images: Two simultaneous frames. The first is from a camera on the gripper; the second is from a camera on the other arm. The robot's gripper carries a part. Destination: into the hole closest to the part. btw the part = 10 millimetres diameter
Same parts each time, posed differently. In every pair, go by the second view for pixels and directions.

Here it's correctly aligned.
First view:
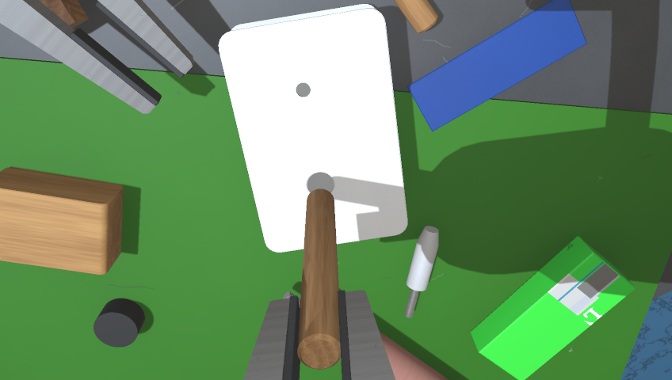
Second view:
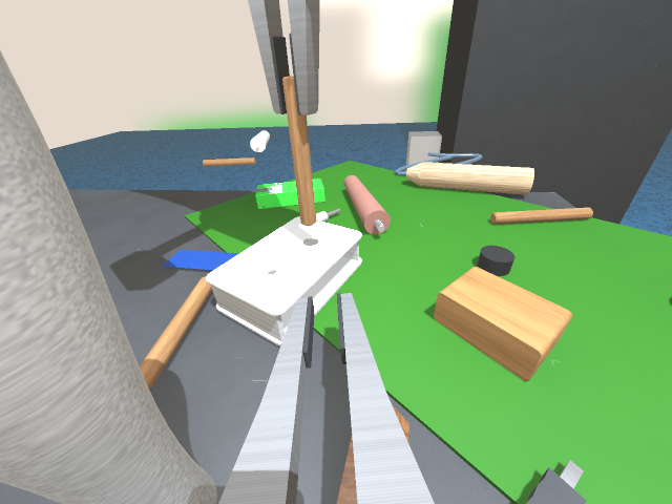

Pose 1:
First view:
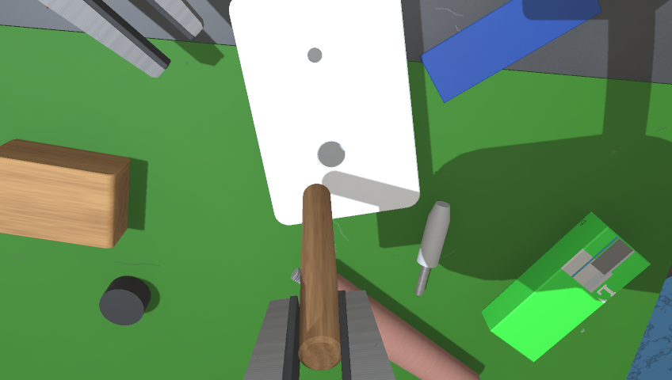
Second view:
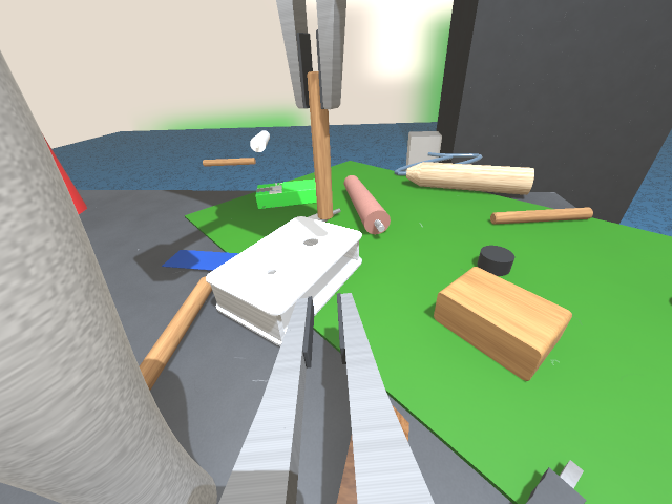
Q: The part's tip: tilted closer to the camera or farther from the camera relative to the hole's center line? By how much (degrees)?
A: Closer, 2.3 degrees
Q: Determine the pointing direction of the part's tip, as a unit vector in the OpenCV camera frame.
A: [0.04, 0.87, 0.49]

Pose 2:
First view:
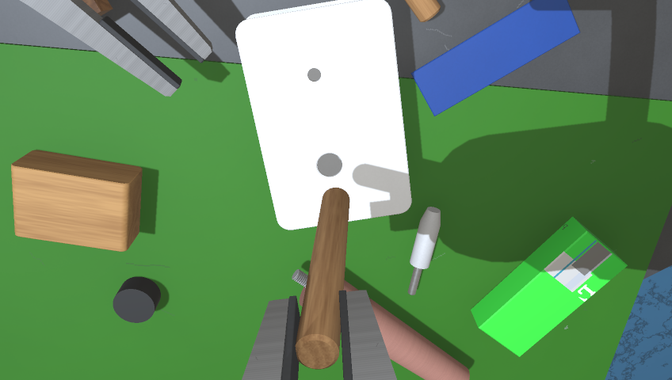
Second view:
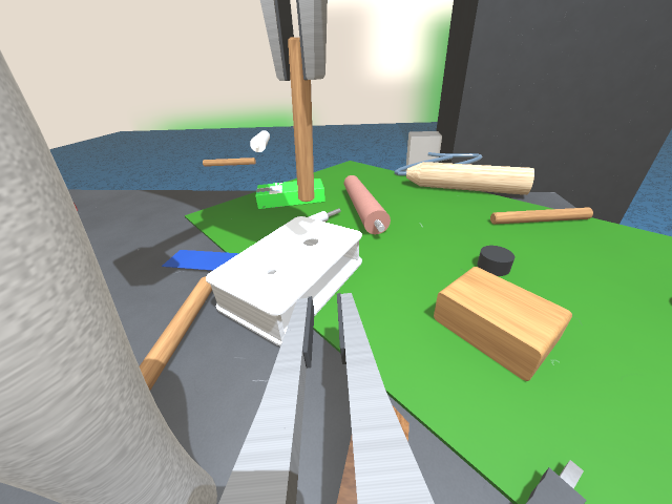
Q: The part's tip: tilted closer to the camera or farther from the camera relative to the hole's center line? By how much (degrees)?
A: Farther, 3.1 degrees
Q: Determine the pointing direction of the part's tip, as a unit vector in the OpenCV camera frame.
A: [-0.01, 0.83, 0.56]

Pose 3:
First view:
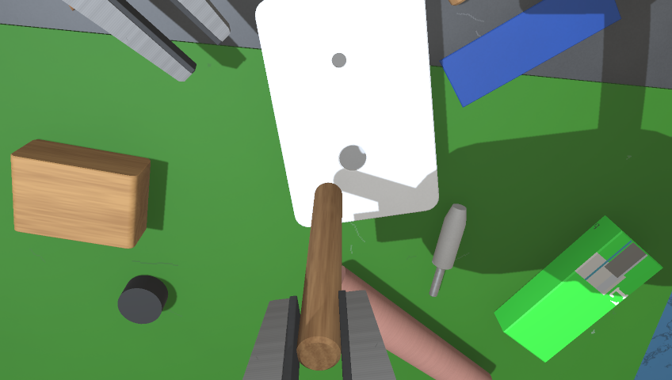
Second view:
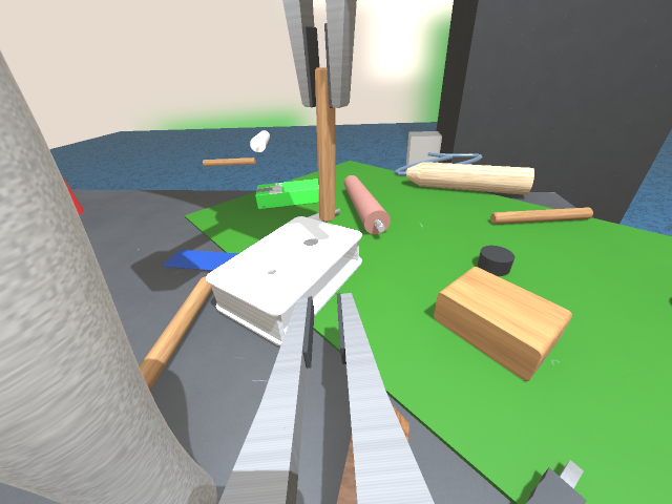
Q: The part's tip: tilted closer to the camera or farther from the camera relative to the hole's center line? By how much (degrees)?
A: Farther, 0.4 degrees
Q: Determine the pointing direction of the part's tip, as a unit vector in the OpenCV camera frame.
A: [0.00, 0.85, 0.52]
